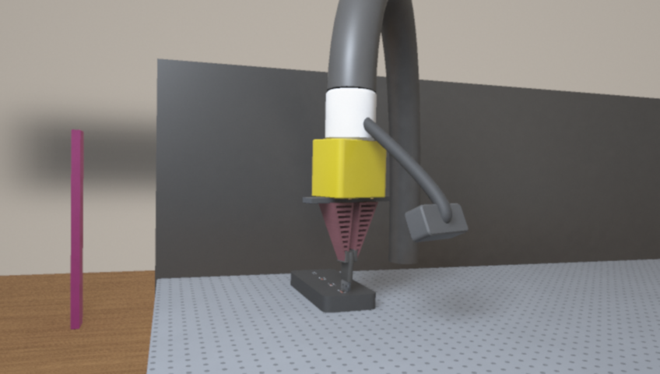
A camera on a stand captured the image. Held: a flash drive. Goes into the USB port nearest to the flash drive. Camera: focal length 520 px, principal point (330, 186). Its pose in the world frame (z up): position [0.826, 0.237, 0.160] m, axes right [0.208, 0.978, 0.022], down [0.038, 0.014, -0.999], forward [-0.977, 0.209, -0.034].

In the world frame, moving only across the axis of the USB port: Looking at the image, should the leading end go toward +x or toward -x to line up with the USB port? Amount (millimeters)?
Can't tell exactly from this view: somewhere between 6.0 mm -x and 9.0 mm +x. A closer look or another angle would help.
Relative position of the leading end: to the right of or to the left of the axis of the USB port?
Right
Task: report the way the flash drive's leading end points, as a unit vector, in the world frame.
[-0.18, -0.01, -0.98]
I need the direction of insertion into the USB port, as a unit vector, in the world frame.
[0.00, 0.00, -1.00]
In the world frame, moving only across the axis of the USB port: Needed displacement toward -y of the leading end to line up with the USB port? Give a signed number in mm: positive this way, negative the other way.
+3.4
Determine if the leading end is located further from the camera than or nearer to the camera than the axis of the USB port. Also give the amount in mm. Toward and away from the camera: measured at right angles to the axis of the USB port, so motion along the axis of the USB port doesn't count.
Hard to tell from this view: probably between 18.0 mm nearer and 3.0 mm further. A closer look or another angle would help.
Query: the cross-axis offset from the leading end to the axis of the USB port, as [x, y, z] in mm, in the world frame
[-3.2, -3.4, 0.0]
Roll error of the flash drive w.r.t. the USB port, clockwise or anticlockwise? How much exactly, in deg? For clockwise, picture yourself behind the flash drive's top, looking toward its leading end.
Hard to tell from this view: probably between 18.0° clockwise and 27.0° anticlockwise. A closer look or another angle would help.
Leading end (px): (345, 289)
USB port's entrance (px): (342, 291)
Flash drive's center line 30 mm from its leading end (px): (347, 265)
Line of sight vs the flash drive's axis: 67.3°
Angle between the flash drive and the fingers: 10.1°
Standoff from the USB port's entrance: 2.3 mm
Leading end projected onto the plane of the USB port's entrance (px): (345, 291)
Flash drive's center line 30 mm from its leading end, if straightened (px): (346, 263)
